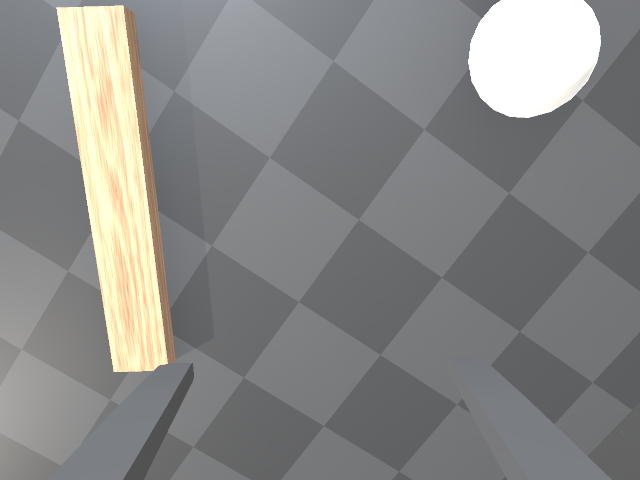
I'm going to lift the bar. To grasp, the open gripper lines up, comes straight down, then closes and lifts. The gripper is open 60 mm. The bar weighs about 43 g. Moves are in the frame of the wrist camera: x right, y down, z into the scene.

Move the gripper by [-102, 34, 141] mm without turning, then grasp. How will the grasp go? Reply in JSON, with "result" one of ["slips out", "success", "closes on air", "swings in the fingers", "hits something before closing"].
{"result": "success"}
